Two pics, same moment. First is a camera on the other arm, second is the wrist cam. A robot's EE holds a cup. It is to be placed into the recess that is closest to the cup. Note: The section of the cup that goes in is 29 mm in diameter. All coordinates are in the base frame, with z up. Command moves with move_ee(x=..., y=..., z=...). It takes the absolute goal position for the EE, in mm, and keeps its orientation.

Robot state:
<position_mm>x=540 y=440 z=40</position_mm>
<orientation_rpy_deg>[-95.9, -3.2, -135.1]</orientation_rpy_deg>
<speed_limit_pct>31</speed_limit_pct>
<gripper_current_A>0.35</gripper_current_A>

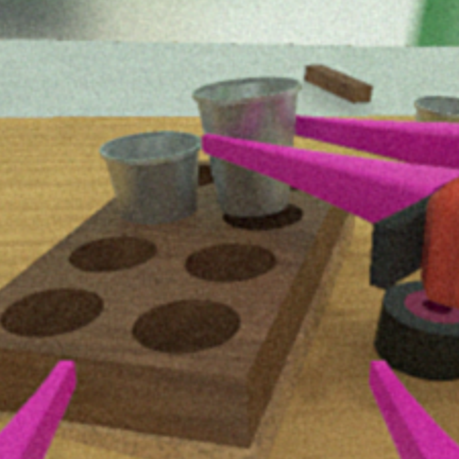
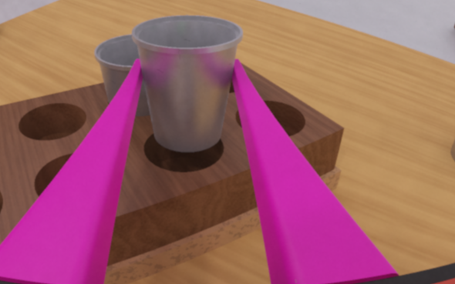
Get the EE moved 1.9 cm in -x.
move_ee(x=521, y=440, z=40)
